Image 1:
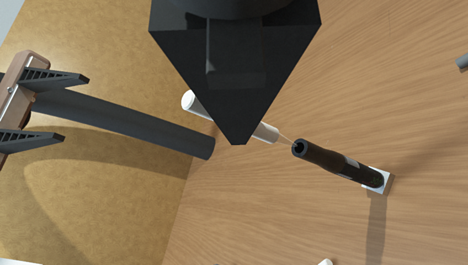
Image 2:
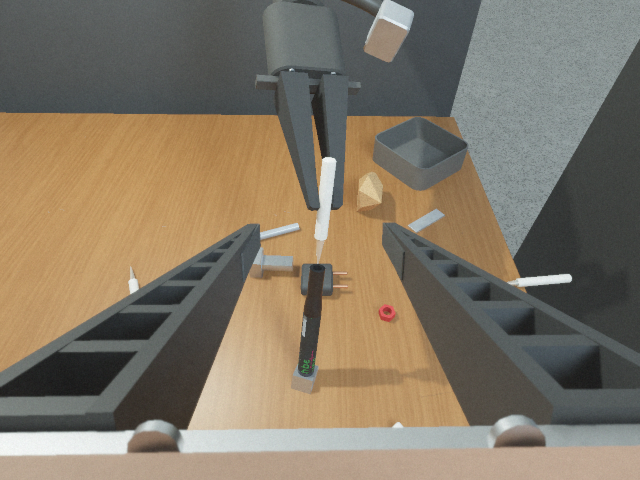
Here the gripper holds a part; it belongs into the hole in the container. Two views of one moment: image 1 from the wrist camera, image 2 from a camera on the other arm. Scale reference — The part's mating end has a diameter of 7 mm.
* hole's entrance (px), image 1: x=299, y=147
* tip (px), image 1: x=296, y=145
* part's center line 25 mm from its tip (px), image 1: x=272, y=135
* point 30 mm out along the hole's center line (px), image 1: x=270, y=135
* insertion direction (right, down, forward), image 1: [0.72, 0.28, 0.64]
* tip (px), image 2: x=317, y=263
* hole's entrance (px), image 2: x=317, y=268
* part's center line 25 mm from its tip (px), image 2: x=320, y=236
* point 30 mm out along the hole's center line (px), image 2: x=321, y=236
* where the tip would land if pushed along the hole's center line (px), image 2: x=317, y=267
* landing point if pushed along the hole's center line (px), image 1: x=300, y=147
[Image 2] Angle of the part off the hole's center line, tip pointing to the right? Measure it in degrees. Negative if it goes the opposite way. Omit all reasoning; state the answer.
0
